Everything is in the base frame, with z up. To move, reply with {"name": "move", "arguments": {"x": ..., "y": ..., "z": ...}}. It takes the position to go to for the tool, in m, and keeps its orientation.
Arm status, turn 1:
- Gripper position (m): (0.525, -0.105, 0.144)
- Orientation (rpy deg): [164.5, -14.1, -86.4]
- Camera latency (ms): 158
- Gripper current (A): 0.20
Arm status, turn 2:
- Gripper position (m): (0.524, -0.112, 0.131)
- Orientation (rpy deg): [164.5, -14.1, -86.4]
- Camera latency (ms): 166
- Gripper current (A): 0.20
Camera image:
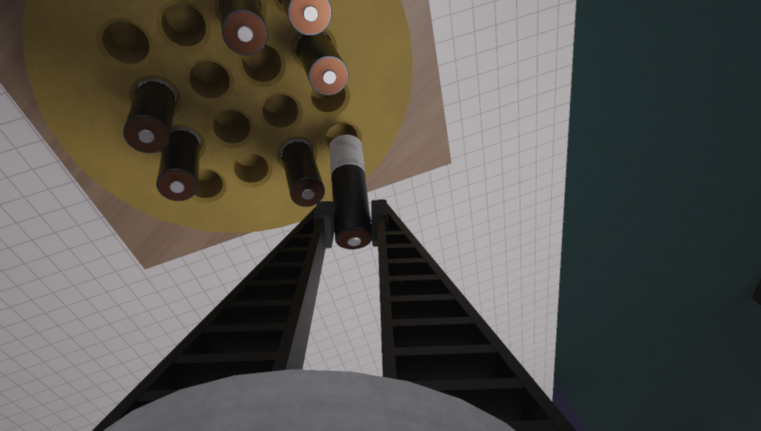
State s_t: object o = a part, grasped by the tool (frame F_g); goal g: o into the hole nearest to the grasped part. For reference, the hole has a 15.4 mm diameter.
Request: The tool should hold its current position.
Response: {"name": "move", "arguments": {"x": 0.524, "y": -0.112, "z": 0.131}}
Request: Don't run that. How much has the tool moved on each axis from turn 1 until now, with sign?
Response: (-0.001, -0.007, -0.013)
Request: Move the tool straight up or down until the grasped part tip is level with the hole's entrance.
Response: {"name": "move", "arguments": {"x": 0.524, "y": -0.112, "z": 0.119}}
